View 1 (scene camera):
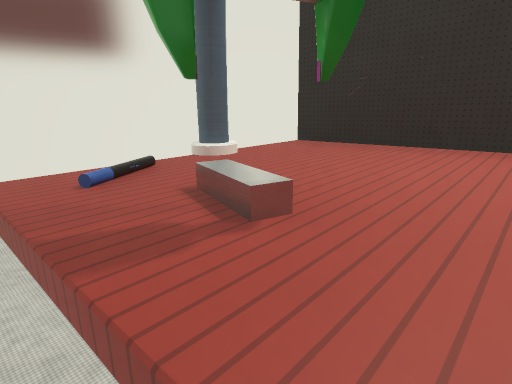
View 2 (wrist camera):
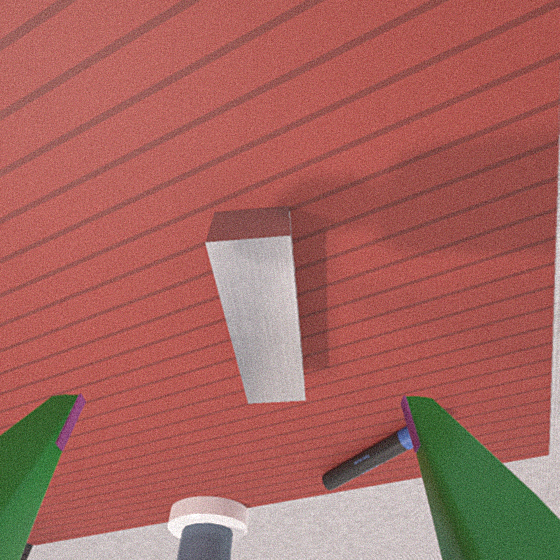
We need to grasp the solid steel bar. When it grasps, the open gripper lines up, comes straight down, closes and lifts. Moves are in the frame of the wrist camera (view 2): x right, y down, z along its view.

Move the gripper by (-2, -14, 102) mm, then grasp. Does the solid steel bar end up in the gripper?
Yes

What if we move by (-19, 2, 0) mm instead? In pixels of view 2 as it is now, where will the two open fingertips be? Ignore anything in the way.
(18, 402) and (336, 404)
